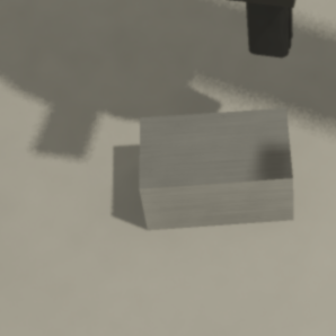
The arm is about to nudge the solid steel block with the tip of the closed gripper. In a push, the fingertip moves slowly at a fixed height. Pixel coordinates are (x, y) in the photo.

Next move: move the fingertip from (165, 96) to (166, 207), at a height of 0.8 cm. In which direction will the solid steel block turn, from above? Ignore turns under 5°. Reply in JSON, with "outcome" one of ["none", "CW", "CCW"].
{"outcome": "CCW"}
